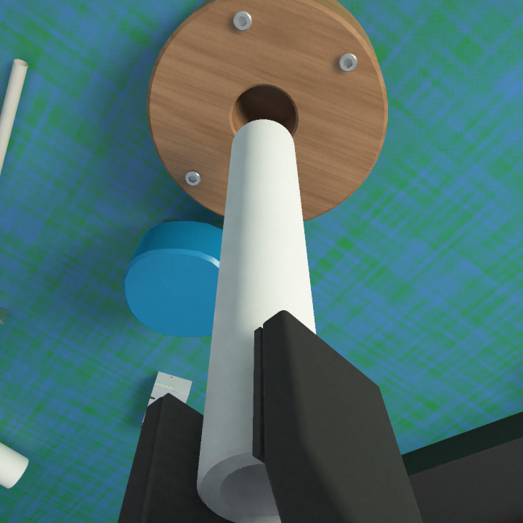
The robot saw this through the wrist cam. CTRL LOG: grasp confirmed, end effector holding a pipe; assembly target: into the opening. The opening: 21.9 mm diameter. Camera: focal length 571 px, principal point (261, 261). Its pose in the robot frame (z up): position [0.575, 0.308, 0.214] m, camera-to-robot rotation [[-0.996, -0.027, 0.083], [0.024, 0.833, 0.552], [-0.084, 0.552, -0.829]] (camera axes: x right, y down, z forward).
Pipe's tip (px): (263, 149)
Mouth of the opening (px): (263, 118)
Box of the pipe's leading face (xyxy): [231, 119, 294, 177]
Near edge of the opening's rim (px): (270, 87)
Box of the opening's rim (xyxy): [231, 86, 295, 149]
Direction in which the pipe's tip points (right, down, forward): [0.00, -0.58, 0.82]
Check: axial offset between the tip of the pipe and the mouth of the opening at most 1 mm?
No
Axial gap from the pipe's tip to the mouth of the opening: 22.6 mm
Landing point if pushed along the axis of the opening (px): (268, 123)
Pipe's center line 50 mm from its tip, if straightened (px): (245, 232)
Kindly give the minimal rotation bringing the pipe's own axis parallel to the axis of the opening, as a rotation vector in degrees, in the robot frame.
[2, 5, 0]
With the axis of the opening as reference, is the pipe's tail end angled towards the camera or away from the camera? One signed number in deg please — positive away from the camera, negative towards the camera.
0
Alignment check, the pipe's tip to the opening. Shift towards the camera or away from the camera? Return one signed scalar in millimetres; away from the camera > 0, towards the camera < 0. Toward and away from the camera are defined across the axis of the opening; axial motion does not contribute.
-1.3
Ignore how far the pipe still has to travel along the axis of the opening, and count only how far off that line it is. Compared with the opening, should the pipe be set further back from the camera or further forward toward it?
Further forward
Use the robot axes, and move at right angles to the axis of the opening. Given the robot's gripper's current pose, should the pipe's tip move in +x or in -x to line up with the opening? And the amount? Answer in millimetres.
+x, 1.6 mm
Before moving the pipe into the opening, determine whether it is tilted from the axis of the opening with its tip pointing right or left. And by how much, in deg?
Left, 5°
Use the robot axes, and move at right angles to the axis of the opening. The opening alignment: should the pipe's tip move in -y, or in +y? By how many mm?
-y, 1.8 mm
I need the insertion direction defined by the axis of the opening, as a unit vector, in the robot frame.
[0.00, 0.00, -1.00]
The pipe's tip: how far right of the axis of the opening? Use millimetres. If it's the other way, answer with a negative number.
+2.0
